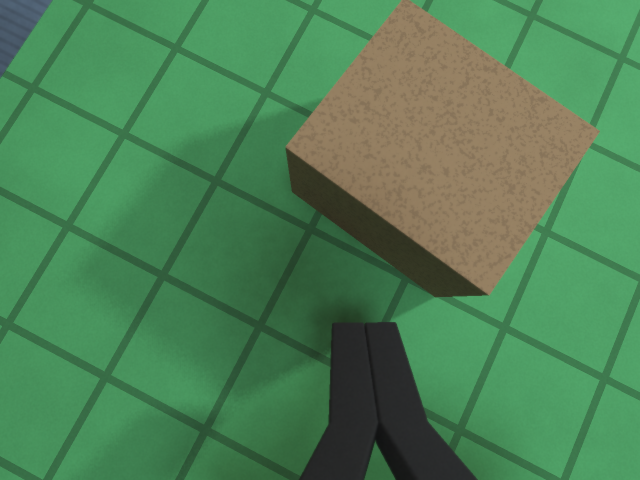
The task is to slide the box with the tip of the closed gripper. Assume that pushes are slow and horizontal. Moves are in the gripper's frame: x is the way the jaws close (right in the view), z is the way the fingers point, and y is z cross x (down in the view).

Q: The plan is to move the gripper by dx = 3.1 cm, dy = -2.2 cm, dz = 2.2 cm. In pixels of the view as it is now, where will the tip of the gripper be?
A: (471, 219)

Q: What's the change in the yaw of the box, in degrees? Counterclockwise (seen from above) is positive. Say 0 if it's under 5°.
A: 25

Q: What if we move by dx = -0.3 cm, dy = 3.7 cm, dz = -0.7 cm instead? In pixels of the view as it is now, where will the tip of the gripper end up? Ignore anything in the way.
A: (346, 434)

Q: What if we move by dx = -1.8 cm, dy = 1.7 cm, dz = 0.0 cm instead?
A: (296, 375)

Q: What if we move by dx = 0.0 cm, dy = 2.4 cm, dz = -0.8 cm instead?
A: (360, 411)
